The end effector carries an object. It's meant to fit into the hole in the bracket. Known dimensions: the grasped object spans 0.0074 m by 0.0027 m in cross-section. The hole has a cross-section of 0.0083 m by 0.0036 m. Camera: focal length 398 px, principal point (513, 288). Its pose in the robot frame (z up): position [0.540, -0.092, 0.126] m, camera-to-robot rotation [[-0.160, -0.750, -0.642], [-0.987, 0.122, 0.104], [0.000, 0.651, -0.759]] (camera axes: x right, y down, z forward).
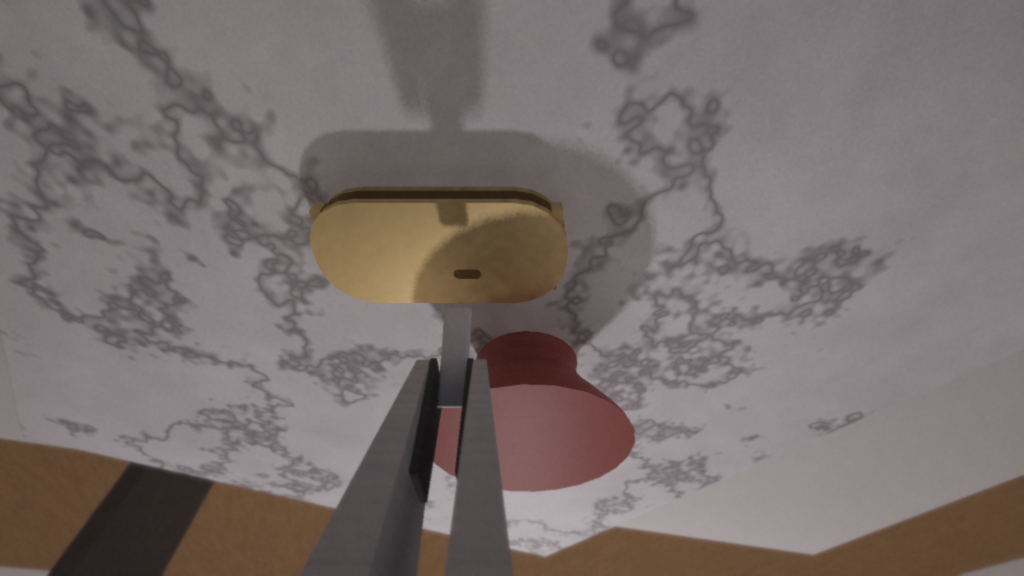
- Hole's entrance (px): (467, 274)
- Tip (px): (458, 309)
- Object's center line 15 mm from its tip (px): (454, 364)
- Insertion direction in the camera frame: [0.00, -0.65, 0.76]
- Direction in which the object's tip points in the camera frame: [0.00, -0.92, 0.40]
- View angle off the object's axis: 70 degrees

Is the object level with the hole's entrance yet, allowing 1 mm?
No
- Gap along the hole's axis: 13 mm
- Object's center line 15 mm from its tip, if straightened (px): (451, 352)
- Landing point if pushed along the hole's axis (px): (462, 279)
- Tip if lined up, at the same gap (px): (463, 304)

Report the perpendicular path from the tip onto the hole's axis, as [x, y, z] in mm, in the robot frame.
[1.8, -1.9, 0.0]

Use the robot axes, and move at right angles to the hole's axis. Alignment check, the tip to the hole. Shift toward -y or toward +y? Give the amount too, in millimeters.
-y, 2 mm

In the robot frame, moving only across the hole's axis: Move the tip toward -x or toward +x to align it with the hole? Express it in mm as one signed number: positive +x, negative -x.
2

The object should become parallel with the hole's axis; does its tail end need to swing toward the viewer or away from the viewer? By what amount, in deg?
Toward, 26 degrees

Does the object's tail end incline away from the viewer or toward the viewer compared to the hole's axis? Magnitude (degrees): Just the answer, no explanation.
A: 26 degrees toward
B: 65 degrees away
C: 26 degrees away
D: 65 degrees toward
C

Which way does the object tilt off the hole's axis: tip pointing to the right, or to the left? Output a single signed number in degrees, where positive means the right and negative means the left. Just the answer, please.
-5

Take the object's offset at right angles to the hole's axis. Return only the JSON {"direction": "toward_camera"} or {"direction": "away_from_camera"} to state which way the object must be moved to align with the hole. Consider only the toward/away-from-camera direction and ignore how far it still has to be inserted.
{"direction": "toward_camera"}

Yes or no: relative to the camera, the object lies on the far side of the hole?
Yes

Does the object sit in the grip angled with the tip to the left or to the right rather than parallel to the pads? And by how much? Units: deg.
0 degrees

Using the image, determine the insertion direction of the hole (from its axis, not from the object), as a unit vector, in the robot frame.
[0.00, 0.00, -1.00]

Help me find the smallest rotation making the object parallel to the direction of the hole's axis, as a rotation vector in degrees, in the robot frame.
[4, 26, 0]
